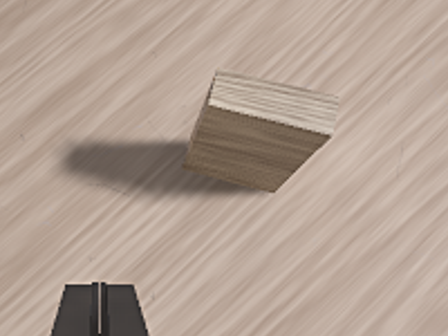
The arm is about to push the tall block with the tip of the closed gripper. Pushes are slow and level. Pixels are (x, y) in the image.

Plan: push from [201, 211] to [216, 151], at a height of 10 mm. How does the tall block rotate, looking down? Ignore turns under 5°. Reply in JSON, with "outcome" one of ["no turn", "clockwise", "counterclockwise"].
{"outcome": "clockwise"}
